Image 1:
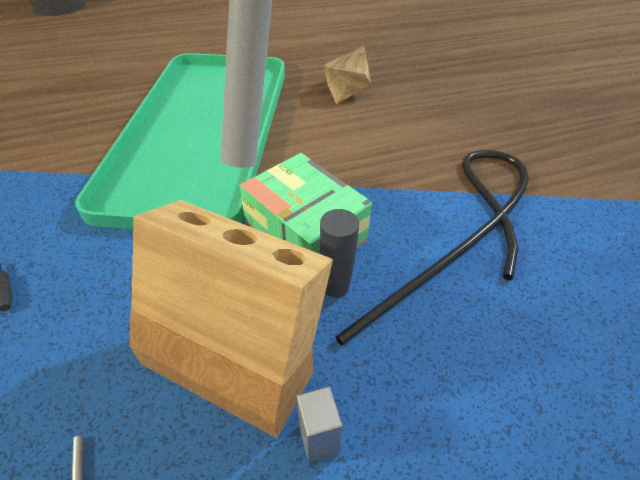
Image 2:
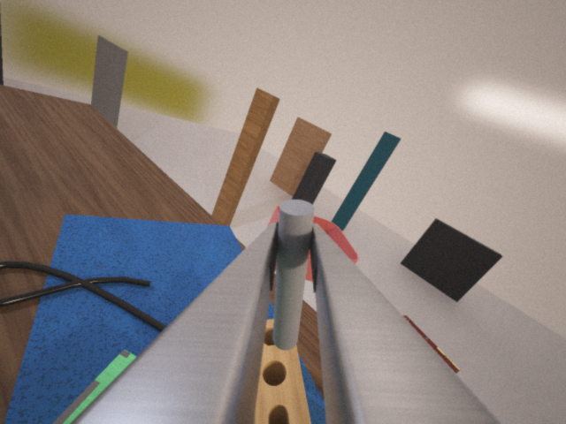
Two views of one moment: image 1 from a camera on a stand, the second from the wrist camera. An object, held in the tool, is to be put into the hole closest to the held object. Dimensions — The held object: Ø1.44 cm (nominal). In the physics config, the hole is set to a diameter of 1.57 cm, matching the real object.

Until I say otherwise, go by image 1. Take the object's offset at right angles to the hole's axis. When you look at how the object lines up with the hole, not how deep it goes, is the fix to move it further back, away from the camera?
Yes
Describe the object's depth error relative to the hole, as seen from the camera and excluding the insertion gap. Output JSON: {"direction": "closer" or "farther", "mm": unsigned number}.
{"direction": "closer", "mm": 5}
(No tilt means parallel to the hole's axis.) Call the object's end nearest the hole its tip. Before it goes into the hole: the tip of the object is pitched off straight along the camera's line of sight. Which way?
Away from the lens
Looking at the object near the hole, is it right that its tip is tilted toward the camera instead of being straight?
No
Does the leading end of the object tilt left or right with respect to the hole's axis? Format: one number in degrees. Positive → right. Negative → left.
2
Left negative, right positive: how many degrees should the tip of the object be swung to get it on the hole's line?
-2°
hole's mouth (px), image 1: (240, 236)
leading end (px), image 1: (238, 161)
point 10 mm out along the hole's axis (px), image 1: (242, 216)
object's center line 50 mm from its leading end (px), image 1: (248, 26)
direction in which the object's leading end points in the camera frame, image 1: [-0.16, 0.87, 0.46]
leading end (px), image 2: (285, 338)
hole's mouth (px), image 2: (274, 372)
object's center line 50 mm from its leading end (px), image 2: (291, 273)
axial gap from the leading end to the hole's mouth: 36 mm
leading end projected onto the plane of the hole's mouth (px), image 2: (285, 373)
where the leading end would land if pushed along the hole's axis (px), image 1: (228, 240)
